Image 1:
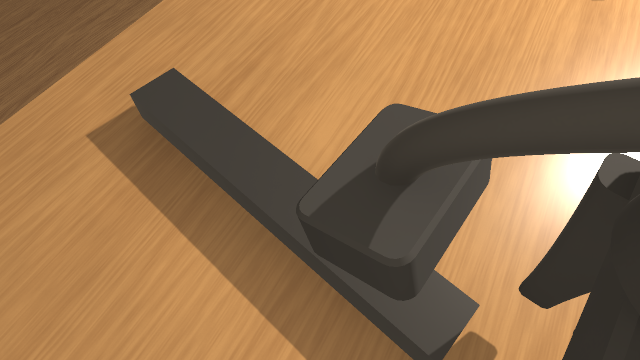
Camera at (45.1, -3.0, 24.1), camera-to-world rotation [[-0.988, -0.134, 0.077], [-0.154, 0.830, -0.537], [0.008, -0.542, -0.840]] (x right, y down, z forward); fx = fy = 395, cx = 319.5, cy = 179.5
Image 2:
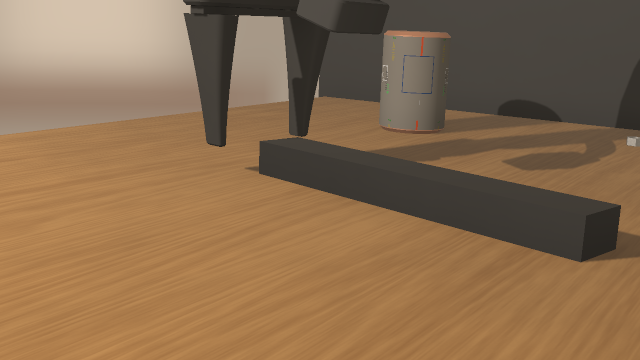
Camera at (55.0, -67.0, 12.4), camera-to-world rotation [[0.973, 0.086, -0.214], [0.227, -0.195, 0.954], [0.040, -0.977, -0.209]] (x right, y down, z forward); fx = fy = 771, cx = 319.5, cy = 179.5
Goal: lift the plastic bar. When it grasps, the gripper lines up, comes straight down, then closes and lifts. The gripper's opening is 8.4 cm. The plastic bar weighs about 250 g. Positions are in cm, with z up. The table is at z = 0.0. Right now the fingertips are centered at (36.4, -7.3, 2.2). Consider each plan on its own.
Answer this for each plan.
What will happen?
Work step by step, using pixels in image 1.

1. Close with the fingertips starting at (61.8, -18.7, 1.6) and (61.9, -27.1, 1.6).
Open fingertips: (122, 137) and (164, 59)
Their height above the table: 1.6 cm
Way in: clear.
The fingers overlap it by 1.0 cm from their tips.
They meet a corner or a slope.
That's too steep for friction to hold.
Answer: It slips out as the fingers close.

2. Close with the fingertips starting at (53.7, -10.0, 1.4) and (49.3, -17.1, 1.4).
Open fingertips: (191, 269) and (288, 179)
Their height above the table: 1.4 cm
Way in: a finger hits the plastic bar at (296, 175).
Answer: A finger hits the plastic bar on the way in.

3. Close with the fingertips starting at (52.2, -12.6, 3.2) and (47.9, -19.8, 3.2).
Open fingertips: (223, 220) and (314, 135)
Their height above the table: 3.2 cm
Way in: clear.
Between the pads: nothing. They close 0.7 cm short of it.
Answer: The fingers miss it, and close on air.

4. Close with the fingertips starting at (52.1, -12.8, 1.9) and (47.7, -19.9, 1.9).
Open fingertips: (229, 227) and (317, 146)
Their height above the table: 1.9 cm
Way in: clear.
The fingers overlap it by 0.7 cm from their tips.
Width at the pads: 4.0 cm
Once gripped, the pads press on it head-on.
Weight: about 250 g
Center of mass: (277, 192), 0.3 cm horizontally from the middle of where it's gripped
The pads can hold that.
Answer: It's held firmly, and lifts cleanly.

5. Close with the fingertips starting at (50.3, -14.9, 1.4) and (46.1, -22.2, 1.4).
Open fingertips: (266, 205) and (344, 129)
Their height above the table: 1.4 cm
Way in: a finger hits the plastic bar at (255, 192).
Answer: A finger hits the plastic bar on the way in.
